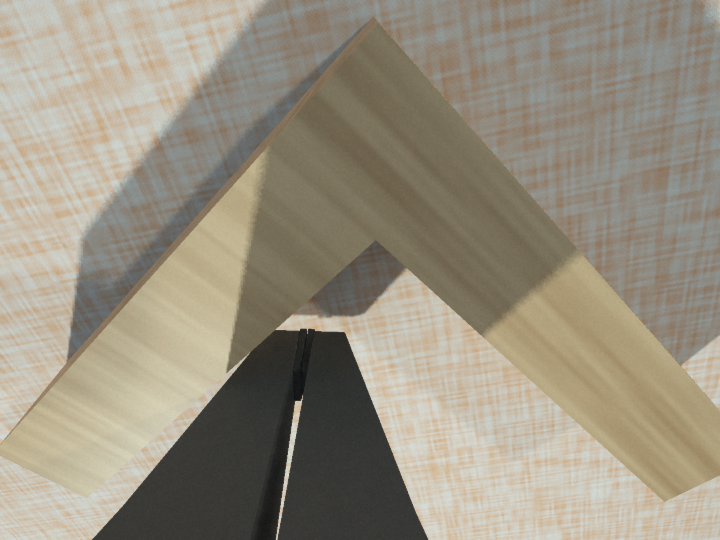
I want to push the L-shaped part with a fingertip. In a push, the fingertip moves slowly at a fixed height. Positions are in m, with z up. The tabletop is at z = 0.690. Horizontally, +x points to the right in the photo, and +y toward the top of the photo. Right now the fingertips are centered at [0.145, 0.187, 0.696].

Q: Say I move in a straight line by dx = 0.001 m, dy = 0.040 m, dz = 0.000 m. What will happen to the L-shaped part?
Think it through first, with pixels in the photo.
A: The push goes from [308, 343] to [302, 178].
In the photo, it goes mostly up.
The center of mass is at [376, 300]. Projected to the push's height, it's at [375, 280].
The push's line passes left of the center of mass.
Pushing up, left of the center of mass, turns it clockwise.
Answer: It slides, and turns clockwise by about 25° (seen from above).
